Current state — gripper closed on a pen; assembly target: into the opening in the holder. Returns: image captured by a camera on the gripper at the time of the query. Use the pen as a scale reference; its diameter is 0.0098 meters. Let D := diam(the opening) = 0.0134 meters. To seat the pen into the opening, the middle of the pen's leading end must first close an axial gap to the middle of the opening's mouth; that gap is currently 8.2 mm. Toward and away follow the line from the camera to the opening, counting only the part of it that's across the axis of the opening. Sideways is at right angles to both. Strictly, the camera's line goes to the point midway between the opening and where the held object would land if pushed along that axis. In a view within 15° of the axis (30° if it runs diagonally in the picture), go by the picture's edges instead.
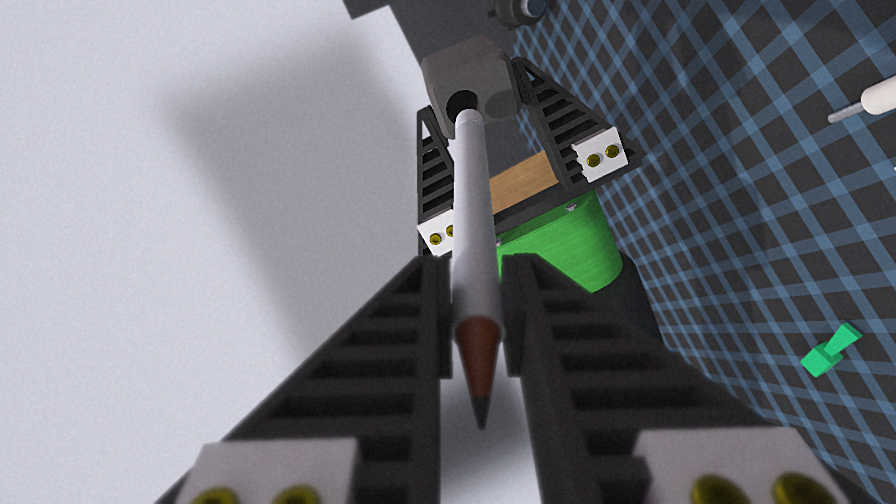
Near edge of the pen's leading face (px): (464, 111)
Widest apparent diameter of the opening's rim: 37 px
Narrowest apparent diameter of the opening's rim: 35 px
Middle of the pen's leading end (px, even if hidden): (469, 121)
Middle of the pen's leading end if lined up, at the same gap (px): (467, 115)
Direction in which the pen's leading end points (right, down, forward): [0.02, -0.61, 0.80]
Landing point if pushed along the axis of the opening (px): (466, 114)
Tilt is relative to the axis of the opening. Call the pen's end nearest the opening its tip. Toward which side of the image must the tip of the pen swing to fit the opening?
Left
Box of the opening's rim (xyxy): [446, 90, 481, 126]
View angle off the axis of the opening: 18°
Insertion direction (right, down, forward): [-0.10, -0.55, 0.83]
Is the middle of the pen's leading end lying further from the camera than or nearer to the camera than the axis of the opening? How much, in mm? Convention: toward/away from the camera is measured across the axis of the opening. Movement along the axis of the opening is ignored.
Further, 2.4 mm
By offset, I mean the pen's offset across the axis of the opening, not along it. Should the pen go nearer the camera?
Yes
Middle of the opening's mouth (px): (463, 108)
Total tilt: 8°
